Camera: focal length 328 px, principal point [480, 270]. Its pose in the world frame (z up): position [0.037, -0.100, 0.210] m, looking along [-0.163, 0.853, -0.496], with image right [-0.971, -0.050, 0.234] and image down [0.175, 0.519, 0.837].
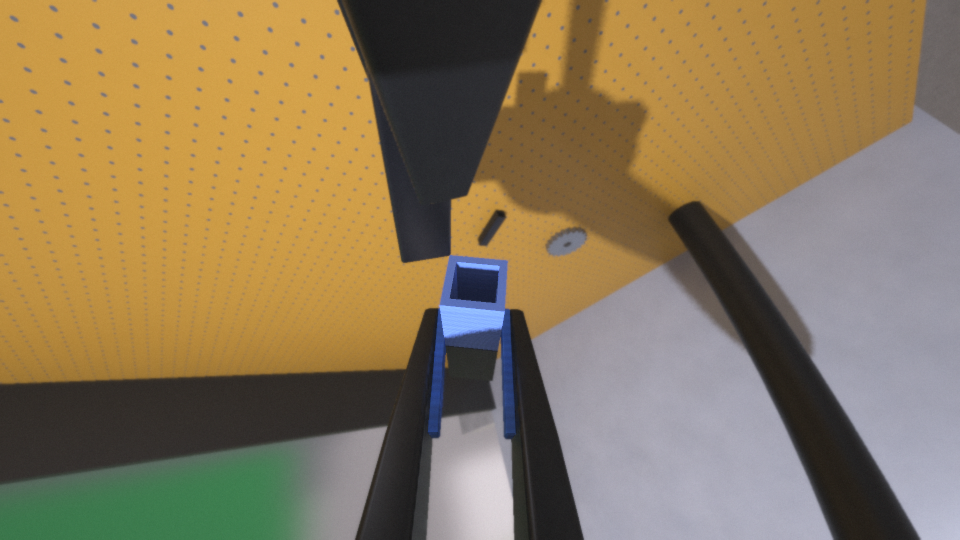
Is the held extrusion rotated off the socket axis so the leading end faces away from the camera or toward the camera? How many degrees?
0.0°

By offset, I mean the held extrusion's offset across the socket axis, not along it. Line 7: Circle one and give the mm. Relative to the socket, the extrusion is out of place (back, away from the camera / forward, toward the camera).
Back, away from the camera, 4.0 mm

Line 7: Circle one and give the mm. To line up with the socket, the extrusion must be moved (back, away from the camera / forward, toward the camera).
Forward, toward the camera, 4.0 mm

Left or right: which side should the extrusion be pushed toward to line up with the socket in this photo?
right

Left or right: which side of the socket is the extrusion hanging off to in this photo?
left

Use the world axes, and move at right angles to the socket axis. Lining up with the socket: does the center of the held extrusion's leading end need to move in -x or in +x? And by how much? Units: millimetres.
10.2 mm -x

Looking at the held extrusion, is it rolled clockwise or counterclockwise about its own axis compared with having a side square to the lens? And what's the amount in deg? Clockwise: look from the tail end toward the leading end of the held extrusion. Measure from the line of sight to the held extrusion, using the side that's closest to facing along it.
5.7° counterclockwise

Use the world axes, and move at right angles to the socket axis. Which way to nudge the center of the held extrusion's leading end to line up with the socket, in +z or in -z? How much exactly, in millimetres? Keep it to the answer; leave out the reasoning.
5.3 mm +z

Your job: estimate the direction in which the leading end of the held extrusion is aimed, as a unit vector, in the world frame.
[0.05, 0.99, 0.09]

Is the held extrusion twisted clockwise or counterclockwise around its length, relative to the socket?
Counterclockwise

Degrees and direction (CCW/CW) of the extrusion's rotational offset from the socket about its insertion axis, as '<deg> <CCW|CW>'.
21.1 CCW

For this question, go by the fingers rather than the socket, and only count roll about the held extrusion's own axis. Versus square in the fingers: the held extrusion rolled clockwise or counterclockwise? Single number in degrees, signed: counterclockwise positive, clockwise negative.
-6.8

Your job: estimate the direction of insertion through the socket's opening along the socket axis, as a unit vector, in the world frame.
[0.00, 1.00, 0.10]

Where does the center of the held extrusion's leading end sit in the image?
[422, 241]

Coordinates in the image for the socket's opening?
[475, 281]

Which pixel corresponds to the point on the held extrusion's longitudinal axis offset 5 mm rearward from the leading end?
[421, 224]

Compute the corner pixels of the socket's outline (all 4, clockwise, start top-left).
[456, 261], [499, 265], [496, 303], [449, 298]

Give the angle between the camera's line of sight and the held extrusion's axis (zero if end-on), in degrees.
42.2

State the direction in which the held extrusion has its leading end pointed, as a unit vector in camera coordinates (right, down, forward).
[-0.08, 0.60, 0.79]

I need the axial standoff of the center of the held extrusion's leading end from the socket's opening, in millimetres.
10.5

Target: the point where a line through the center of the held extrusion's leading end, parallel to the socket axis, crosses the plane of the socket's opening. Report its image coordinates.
[427, 271]

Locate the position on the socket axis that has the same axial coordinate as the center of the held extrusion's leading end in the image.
[476, 252]

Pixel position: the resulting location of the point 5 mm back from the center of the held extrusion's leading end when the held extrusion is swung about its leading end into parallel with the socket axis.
[419, 224]
